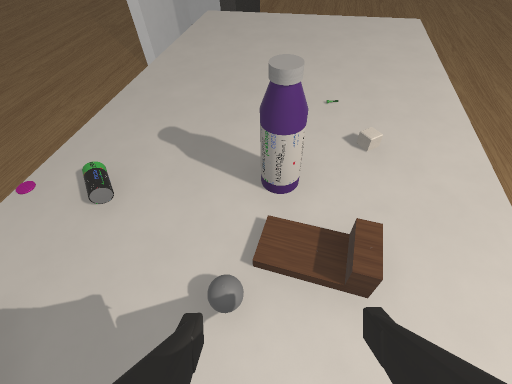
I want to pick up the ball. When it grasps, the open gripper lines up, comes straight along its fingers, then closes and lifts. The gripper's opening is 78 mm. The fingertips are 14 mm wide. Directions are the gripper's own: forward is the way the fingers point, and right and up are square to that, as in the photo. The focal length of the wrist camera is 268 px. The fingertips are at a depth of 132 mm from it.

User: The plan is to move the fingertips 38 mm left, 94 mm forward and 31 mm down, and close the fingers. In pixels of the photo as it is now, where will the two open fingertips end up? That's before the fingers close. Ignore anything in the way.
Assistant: (183, 300) and (274, 297)

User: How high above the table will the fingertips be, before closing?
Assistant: 11 mm

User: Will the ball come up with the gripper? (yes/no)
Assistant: yes

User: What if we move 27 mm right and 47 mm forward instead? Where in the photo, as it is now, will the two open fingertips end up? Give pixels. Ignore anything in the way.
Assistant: (257, 286) and (375, 282)

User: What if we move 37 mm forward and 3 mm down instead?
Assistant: (215, 299) and (339, 295)
